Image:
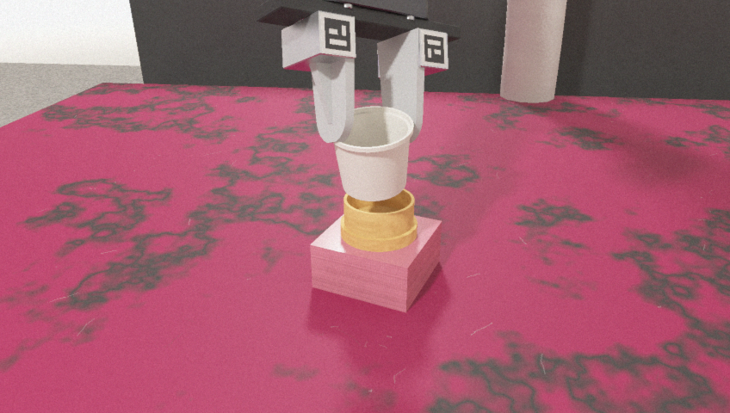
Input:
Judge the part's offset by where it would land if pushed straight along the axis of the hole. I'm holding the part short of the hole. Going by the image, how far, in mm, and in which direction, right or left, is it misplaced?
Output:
2.3 mm, left

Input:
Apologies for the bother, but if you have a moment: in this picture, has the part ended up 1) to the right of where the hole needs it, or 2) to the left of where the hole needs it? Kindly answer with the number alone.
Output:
2

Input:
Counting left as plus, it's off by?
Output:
2.3 mm

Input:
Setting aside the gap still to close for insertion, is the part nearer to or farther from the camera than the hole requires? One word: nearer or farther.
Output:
nearer

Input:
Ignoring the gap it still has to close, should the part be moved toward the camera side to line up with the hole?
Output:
No

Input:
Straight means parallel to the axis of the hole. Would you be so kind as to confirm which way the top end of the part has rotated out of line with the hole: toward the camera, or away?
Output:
Toward

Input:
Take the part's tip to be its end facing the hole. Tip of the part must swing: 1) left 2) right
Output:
1

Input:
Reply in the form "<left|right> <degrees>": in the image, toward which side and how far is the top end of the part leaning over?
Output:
left 3
